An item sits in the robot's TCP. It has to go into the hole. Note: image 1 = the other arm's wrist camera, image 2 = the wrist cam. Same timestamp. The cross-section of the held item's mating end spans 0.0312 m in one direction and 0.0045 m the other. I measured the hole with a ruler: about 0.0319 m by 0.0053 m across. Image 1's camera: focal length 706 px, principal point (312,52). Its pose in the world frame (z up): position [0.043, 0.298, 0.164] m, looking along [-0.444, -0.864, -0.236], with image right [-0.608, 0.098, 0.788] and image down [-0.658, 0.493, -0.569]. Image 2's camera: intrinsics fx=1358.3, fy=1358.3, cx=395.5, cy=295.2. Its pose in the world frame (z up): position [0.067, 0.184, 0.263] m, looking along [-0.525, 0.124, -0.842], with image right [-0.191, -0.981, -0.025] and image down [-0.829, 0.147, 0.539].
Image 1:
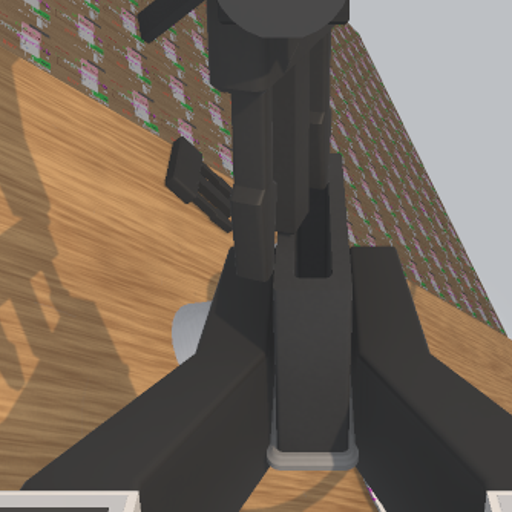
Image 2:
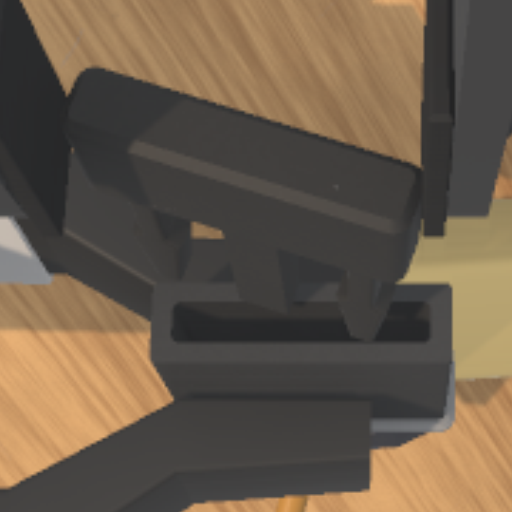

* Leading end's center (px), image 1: (287,222)
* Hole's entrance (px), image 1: (312,211)
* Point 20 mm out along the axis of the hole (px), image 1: (312,91)
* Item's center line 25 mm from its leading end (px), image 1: (287,64)
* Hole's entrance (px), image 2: (301,322)
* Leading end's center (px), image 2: (270,292)
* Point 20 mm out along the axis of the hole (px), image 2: (289,264)
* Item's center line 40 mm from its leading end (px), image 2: (243,156)
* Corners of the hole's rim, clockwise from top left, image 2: (172,301), (431,301), (431,342), (170,342)
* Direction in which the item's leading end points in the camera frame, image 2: [-0.02, 0.32, 0.95]
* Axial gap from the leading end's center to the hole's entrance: 0.5 mm
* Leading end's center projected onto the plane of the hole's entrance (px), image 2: (270,293)
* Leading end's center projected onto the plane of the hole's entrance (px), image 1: (287,225)
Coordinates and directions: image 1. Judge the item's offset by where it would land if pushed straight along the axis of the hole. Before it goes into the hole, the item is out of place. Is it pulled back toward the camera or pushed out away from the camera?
Pulled back
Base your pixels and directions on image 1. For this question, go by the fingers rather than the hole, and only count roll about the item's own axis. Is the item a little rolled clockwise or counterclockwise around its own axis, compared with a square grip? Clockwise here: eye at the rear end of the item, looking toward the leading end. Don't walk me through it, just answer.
Clockwise
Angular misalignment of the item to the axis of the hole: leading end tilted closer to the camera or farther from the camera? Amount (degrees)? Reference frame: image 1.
Closer, 1°
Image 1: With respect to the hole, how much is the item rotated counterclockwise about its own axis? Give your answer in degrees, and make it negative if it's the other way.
-18
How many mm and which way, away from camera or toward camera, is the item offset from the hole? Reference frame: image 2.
4.6 mm away from the camera.
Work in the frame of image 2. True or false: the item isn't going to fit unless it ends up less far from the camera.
True
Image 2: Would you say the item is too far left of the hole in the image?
Yes
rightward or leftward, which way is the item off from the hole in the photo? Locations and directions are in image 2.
leftward
